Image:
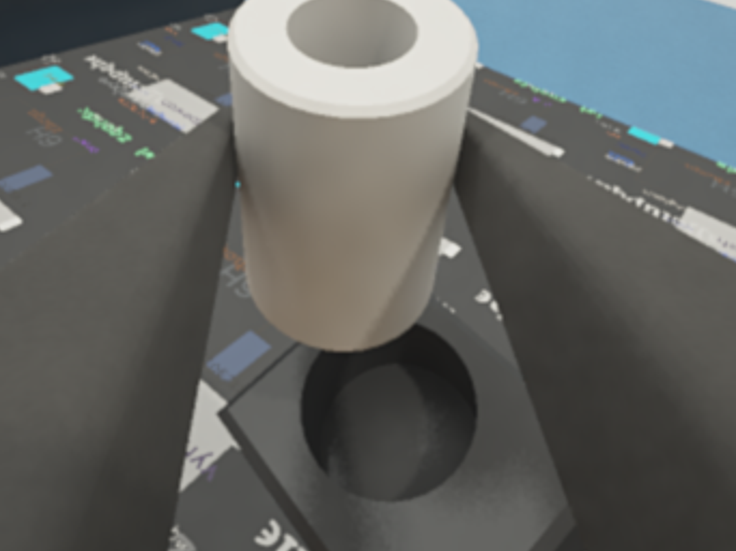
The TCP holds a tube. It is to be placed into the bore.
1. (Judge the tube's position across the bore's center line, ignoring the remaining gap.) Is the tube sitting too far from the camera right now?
Yes
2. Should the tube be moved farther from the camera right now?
No
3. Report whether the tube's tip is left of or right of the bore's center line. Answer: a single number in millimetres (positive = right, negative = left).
-1
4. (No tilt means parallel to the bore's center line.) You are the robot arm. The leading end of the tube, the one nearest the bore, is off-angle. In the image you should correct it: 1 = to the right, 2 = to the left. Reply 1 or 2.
1
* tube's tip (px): (339, 262)
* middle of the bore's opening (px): (386, 401)
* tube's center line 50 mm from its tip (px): (350, 51)
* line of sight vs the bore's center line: 24°
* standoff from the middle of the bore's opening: 32 mm
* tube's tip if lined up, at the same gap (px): (362, 322)
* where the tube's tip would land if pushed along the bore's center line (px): (364, 344)
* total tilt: 12°
